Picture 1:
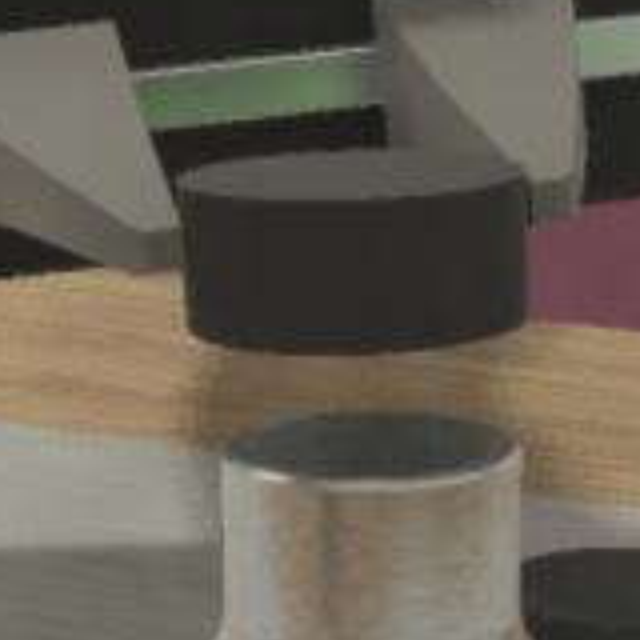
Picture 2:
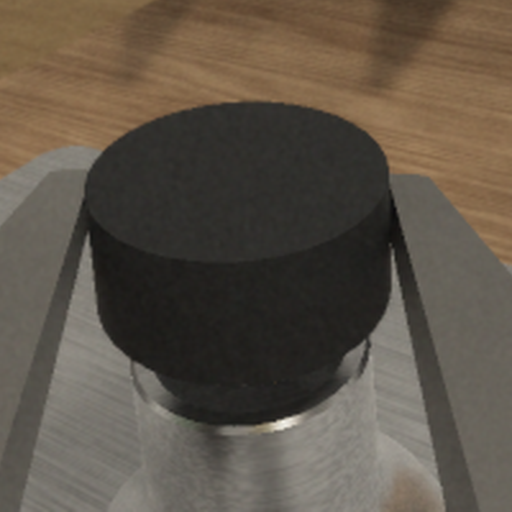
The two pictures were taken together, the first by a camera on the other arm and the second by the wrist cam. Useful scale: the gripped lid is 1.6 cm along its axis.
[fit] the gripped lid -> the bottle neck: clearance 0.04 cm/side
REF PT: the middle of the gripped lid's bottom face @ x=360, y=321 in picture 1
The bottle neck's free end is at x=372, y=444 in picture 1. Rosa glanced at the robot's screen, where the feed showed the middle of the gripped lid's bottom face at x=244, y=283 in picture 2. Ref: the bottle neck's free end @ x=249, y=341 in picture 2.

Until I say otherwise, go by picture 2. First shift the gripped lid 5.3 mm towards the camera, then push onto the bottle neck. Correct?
Not yet. That move goes the wrong way. Tilt the gripped lid's top 2 deg left, pivoting on its bottom. Move the gripped lid 5.3 mm away from the camera. Then guide it straight on.
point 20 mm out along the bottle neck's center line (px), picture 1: x=370, y=264
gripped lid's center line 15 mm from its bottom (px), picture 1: x=352, y=185
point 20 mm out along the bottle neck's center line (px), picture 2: x=235, y=211
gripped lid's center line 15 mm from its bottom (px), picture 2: x=237, y=180
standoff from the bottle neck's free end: 12.7 mm
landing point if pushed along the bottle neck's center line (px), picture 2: x=253, y=367
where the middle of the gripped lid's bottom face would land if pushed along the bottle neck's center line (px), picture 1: x=361, y=432
